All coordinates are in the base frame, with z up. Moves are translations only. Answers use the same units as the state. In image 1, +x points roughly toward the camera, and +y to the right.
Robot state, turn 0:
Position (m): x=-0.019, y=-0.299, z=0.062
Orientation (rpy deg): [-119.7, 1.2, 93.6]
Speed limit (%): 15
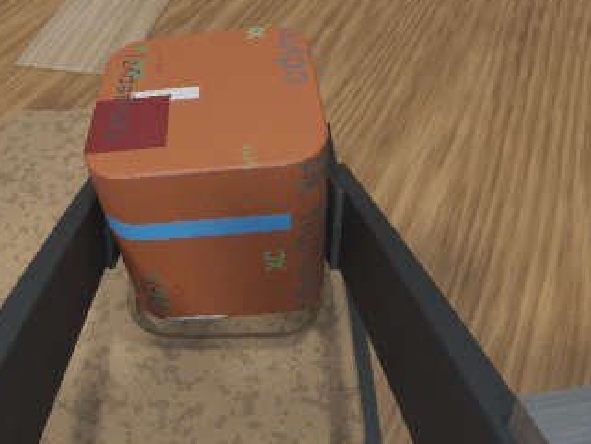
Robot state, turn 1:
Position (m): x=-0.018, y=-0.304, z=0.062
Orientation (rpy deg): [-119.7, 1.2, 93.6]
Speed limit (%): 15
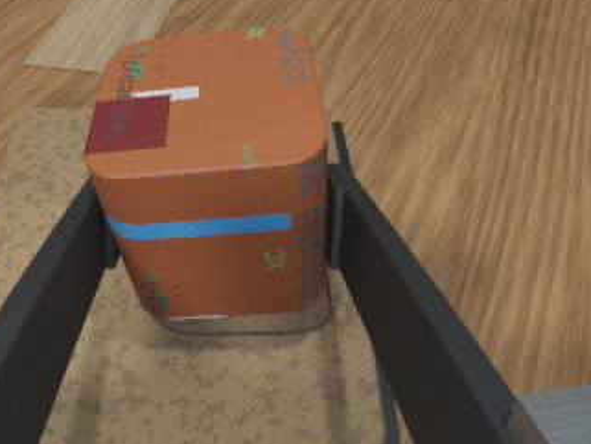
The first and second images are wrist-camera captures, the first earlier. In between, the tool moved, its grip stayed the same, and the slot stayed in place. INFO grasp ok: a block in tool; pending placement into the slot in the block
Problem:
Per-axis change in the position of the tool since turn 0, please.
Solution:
x=0.001, y=-0.005, z=0.000

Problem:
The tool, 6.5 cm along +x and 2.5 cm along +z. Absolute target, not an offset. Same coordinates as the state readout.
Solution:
x=0.047, y=-0.304, z=0.087
